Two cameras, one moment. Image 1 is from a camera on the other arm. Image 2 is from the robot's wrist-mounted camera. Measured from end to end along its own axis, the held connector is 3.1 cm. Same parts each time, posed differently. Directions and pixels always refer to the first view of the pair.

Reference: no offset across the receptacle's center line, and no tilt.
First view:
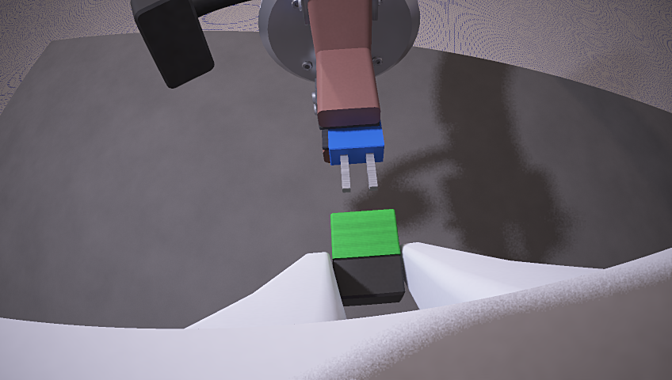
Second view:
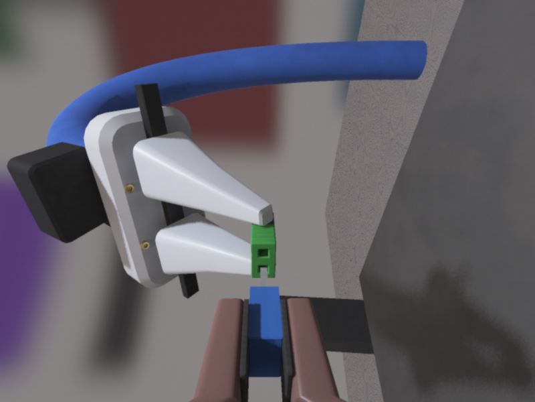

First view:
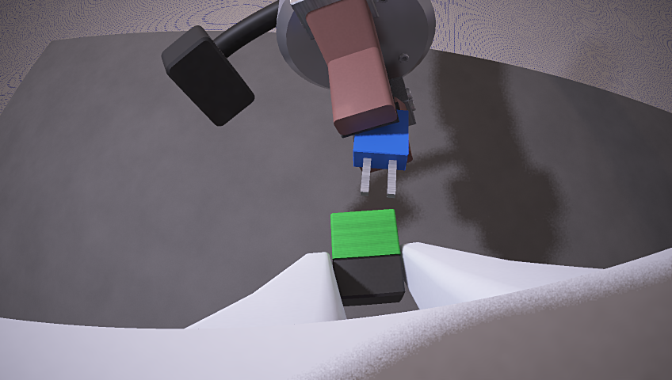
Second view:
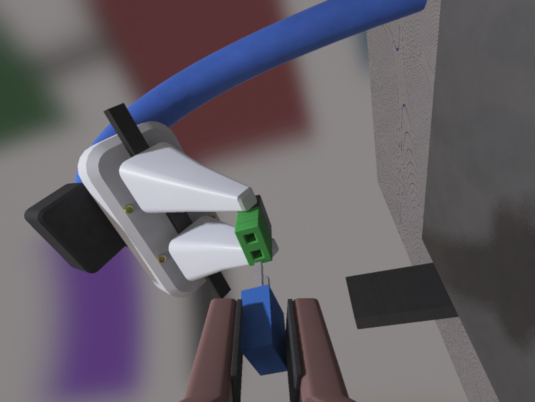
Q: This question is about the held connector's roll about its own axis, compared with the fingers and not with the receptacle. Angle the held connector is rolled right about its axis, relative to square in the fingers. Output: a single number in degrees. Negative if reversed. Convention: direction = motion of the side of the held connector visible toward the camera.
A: +19

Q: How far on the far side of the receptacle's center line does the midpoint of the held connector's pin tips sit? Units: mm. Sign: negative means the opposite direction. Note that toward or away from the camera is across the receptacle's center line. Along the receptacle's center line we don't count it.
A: +2.1

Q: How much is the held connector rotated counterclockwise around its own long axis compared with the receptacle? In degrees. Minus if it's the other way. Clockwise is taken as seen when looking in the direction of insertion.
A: +1

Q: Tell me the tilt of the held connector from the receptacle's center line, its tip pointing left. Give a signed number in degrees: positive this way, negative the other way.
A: +9

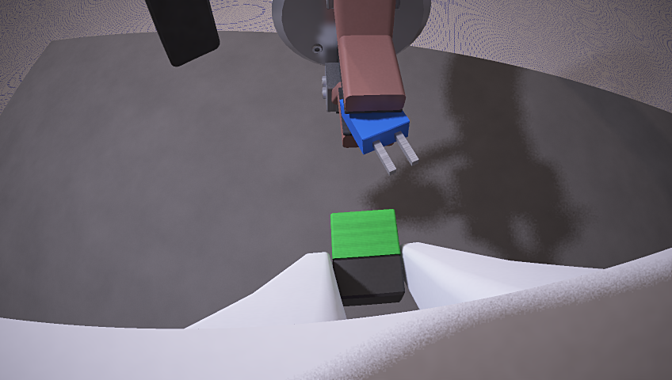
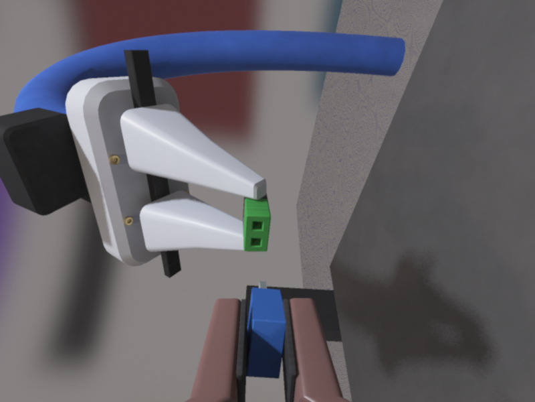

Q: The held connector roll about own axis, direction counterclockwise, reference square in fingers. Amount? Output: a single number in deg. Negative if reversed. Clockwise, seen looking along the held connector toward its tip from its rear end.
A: -6

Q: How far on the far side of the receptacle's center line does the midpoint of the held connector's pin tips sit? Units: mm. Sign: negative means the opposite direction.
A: +3.3

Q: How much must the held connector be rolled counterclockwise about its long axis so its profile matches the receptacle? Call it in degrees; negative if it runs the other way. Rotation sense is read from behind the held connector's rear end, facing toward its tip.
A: +3

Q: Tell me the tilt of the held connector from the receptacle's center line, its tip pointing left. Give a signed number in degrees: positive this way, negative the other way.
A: -19

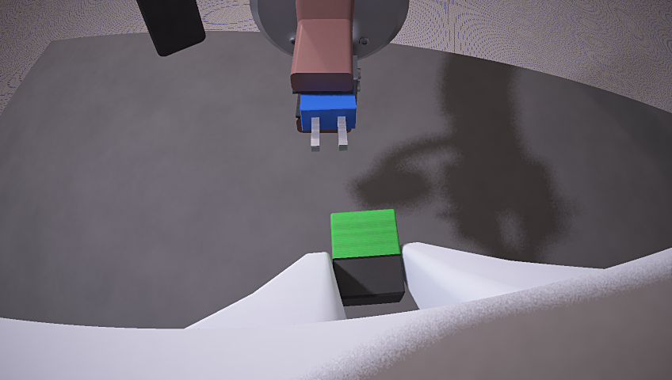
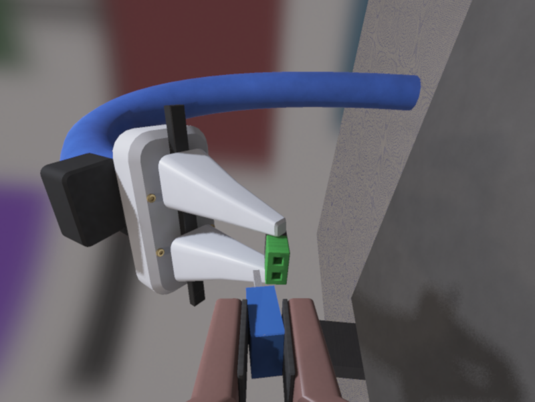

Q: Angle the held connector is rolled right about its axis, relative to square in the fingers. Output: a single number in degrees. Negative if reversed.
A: 0

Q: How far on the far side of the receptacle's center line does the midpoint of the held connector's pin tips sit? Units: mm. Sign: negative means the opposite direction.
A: -9.5

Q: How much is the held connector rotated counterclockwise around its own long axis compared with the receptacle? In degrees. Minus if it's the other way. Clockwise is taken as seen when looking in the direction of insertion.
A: +3

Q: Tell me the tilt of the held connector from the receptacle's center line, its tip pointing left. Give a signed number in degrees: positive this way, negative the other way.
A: 0

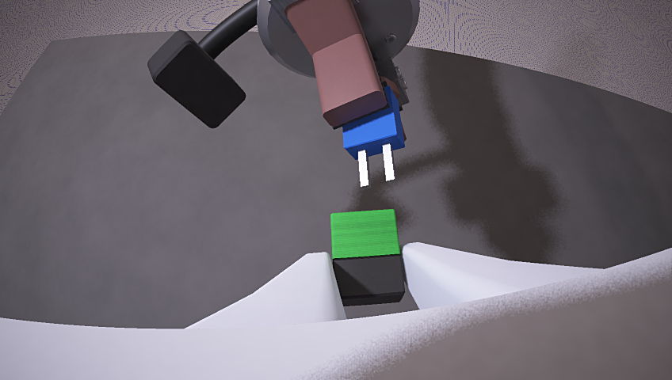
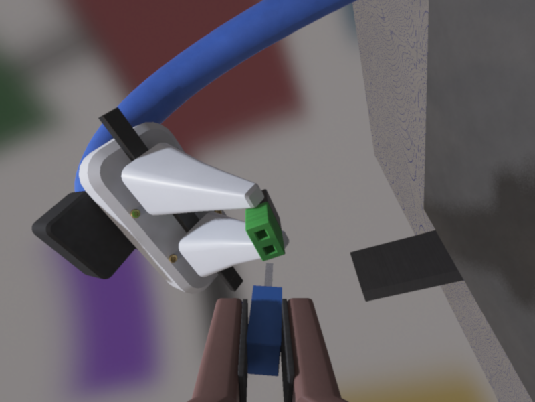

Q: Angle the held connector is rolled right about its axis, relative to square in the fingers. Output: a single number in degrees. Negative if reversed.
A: 0

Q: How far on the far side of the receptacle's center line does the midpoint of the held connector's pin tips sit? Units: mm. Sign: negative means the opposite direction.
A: -1.0

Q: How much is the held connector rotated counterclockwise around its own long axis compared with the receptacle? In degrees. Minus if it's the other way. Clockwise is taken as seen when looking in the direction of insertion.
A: -23

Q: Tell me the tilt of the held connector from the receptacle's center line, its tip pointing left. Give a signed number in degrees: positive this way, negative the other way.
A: +1

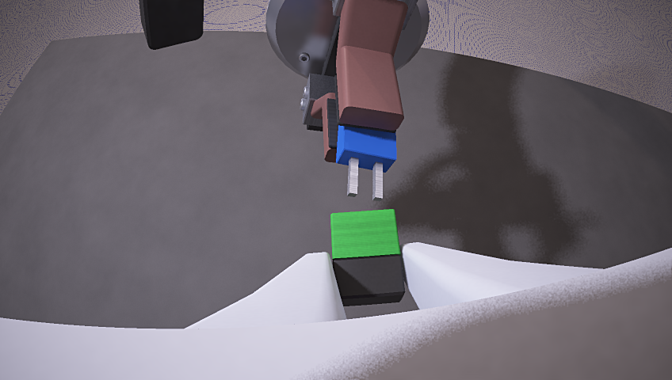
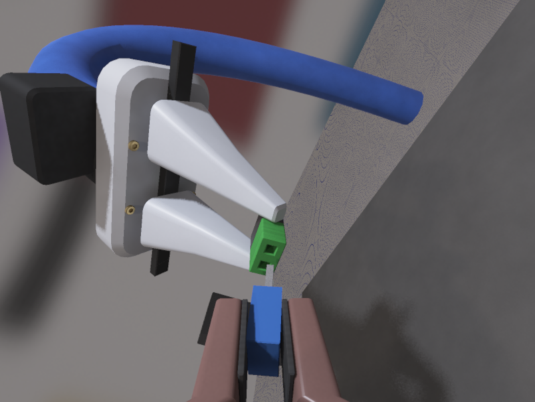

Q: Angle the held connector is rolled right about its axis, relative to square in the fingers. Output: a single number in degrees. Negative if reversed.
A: +1

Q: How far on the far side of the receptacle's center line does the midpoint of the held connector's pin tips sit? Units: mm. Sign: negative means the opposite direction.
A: +1.4

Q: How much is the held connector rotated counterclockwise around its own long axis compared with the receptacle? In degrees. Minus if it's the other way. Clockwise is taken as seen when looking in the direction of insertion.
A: +18

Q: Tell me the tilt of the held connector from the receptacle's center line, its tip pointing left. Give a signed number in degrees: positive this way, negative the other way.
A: +6
